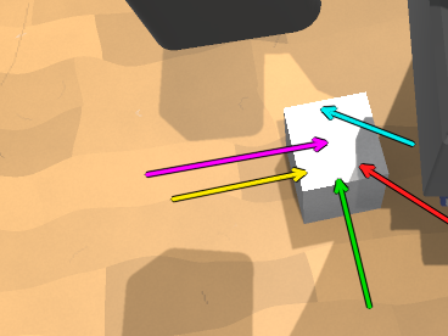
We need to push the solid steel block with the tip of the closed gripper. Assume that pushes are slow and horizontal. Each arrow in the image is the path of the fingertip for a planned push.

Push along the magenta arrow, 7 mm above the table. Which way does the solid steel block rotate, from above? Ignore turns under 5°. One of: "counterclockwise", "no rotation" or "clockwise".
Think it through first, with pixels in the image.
The push goes from [147, 174] to [325, 142].
In the image, it goes mostly right.
The center of mass is at [333, 160]. Projected to the push's height, it's at [333, 168].
The push's line passes above the center of mass.
Pushing right, above the center of mass, turns it clockwise.
Answer: clockwise
